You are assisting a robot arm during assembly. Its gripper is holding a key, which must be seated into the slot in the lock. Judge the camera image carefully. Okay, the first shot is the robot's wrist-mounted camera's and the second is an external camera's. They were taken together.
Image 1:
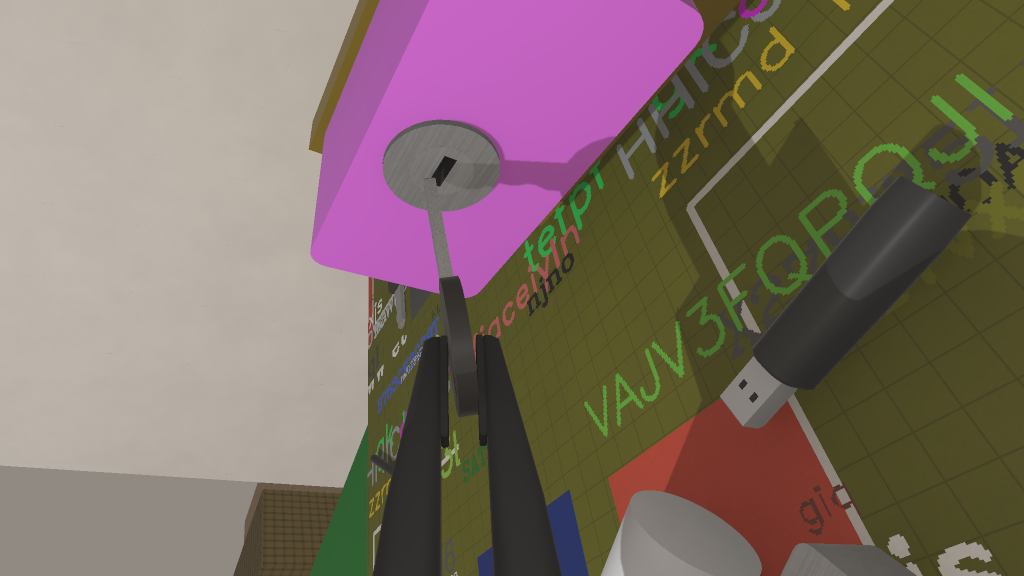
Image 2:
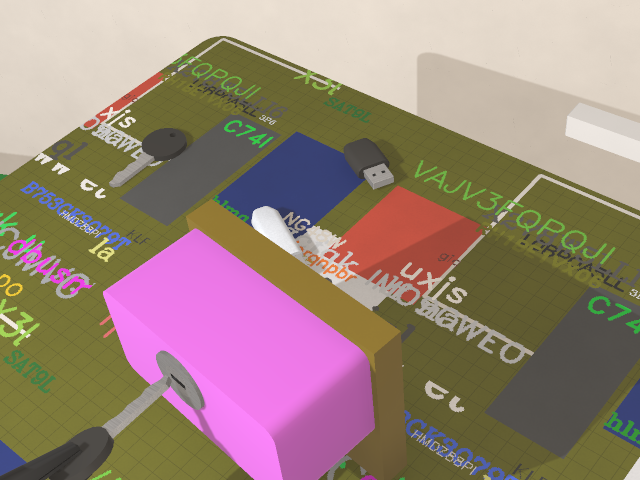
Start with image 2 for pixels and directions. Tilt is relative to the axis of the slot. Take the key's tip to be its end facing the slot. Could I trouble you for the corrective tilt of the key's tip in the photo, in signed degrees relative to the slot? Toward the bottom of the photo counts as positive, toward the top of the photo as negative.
+4°

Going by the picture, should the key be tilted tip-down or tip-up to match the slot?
tip-down

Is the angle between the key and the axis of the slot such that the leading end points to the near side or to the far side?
near side

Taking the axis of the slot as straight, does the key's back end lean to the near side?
no

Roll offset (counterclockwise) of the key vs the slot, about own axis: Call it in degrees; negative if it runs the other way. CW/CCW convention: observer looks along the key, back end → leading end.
27

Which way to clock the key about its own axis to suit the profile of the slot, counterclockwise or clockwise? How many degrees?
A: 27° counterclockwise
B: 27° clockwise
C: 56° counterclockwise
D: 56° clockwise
B
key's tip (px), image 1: (428, 181)
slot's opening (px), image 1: (442, 171)
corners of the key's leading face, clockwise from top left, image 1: (423, 178), (434, 177), (434, 185), (423, 186)
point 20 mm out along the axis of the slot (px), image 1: (445, 240)
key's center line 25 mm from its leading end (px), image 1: (445, 274)
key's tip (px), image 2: (168, 377)
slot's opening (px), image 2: (178, 381)
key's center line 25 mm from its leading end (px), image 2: (115, 424)
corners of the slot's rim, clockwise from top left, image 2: (170, 372), (184, 385), (186, 390), (171, 377)
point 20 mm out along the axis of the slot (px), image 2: (134, 415)
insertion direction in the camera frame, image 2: [0.72, -0.54, 0.44]
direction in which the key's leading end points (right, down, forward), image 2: [0.70, -0.62, 0.36]
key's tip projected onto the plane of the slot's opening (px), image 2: (173, 374)
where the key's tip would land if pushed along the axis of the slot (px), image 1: (428, 175)

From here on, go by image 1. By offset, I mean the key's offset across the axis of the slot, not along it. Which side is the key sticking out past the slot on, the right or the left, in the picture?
left

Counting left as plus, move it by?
-3.0 mm
